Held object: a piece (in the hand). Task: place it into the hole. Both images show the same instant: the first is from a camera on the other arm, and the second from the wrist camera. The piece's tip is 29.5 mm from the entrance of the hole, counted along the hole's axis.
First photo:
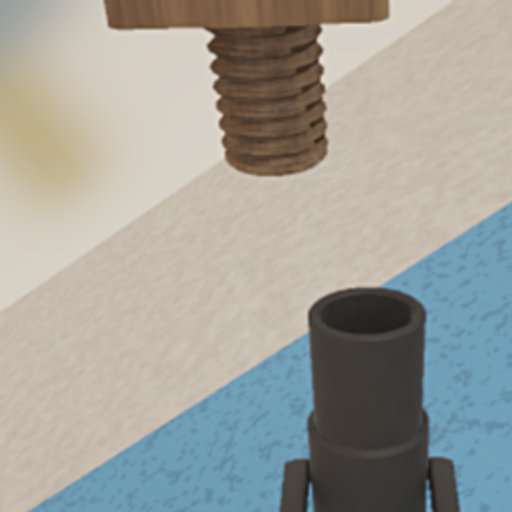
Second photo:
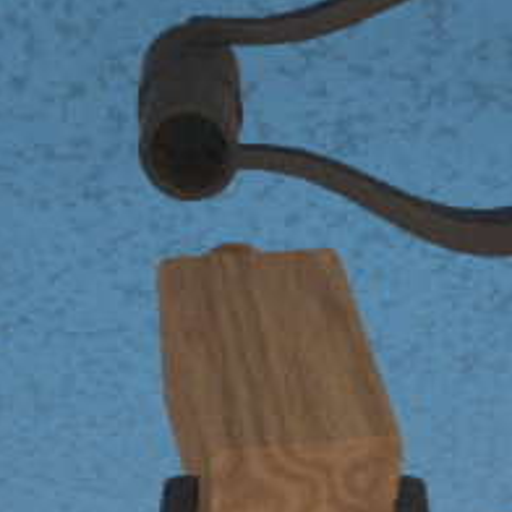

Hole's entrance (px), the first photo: (366, 310)
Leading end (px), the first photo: (276, 155)
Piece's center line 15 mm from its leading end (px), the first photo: (265, 45)
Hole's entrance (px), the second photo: (189, 154)
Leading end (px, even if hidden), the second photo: (231, 276)
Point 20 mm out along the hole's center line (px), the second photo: (188, 193)
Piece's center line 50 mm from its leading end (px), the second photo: (276, 422)
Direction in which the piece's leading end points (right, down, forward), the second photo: [-0.22, -0.66, 0.72]
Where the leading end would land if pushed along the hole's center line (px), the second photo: (228, 212)
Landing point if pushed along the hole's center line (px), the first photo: (290, 333)

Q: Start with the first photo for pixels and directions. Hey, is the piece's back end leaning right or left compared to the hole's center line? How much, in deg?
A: Left, 1°

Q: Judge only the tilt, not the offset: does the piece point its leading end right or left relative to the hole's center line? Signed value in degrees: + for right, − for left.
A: 1

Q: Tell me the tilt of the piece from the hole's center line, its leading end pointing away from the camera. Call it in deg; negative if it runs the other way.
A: 7

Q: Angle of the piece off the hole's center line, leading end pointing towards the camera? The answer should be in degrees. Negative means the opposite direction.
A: -7

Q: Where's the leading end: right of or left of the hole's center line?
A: Left

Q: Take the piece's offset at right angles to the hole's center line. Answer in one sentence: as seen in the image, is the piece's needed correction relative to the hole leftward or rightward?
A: Its needed correction is rightward.

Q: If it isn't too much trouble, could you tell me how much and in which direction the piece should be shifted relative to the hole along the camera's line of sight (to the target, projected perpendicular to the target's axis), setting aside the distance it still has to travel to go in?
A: 7.6 mm away from the camera

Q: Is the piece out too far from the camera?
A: No
